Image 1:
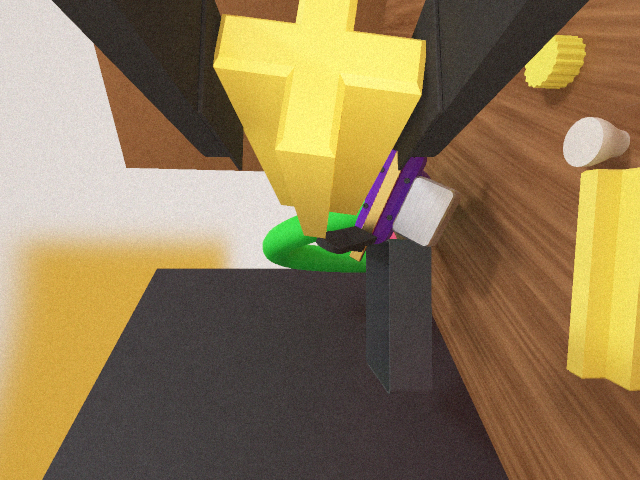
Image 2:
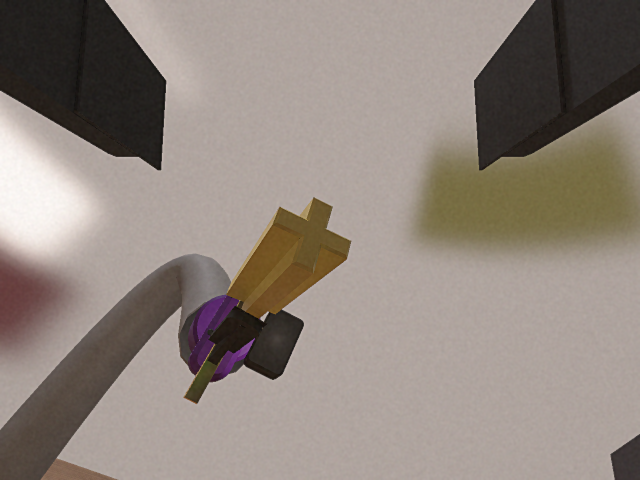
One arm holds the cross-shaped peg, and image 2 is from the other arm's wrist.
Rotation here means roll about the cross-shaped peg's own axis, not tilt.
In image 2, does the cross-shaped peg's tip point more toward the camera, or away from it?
Toward
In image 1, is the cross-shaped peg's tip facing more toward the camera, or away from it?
Away
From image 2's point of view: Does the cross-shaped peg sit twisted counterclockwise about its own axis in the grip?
Yes
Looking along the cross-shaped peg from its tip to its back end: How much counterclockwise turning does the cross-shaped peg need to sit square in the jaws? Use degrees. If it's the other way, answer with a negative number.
-8
